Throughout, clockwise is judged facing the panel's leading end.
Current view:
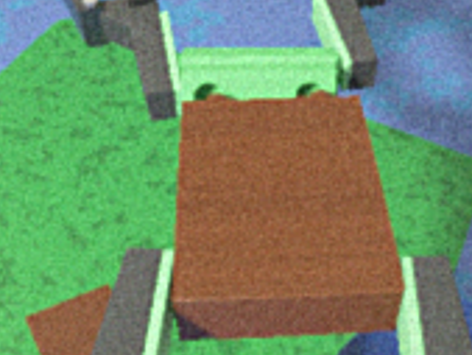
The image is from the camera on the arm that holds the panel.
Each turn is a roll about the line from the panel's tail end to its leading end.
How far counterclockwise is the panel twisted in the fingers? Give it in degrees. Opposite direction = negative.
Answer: 0
